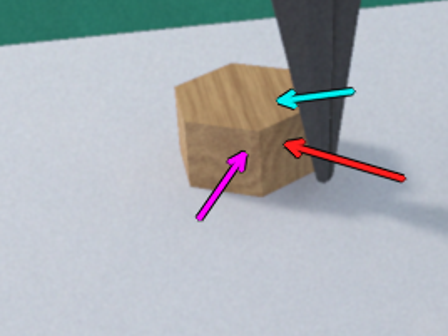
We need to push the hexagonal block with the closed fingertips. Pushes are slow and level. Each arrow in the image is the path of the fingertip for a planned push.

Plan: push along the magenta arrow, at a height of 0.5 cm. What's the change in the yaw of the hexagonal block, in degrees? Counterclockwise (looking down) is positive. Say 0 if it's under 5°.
0

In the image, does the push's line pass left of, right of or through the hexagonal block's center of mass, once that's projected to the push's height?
Through it

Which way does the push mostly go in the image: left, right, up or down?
up

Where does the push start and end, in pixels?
From [199, 217] to [243, 154]
